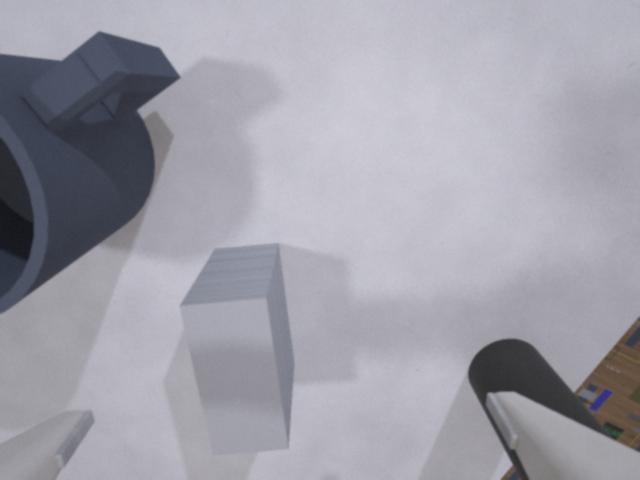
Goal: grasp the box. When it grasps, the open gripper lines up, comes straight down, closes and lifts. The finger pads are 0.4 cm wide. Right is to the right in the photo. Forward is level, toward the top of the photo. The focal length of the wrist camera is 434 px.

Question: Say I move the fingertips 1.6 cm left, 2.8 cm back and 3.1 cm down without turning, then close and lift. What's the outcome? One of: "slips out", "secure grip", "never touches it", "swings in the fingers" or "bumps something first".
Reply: never touches it
